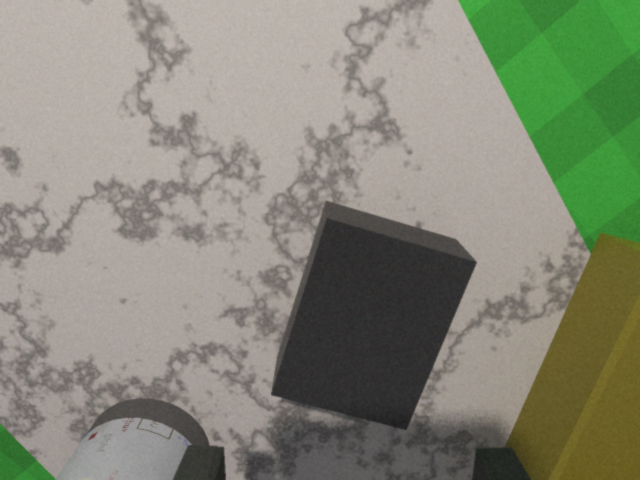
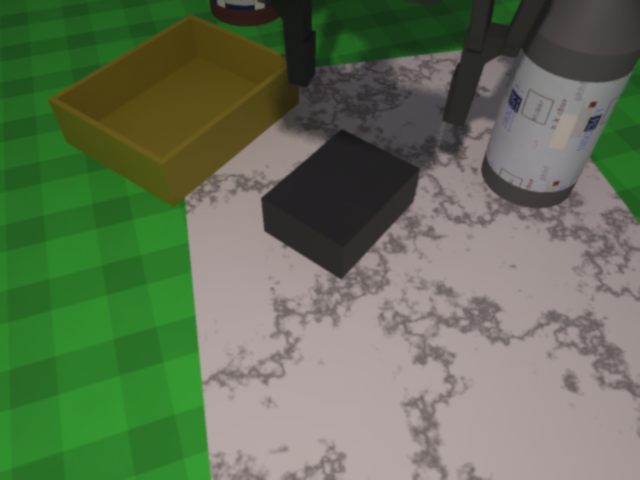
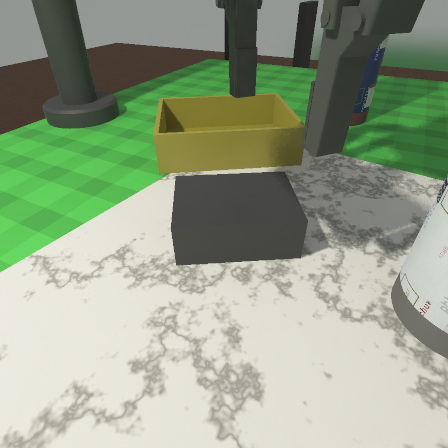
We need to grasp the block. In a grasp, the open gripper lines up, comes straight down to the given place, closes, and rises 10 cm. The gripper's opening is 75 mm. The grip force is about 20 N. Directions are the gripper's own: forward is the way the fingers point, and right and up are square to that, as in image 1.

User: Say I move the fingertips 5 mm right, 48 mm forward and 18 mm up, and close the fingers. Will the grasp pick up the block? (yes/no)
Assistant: no

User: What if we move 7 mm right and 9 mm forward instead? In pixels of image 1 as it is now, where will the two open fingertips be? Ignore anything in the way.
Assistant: (251, 443) and (485, 444)
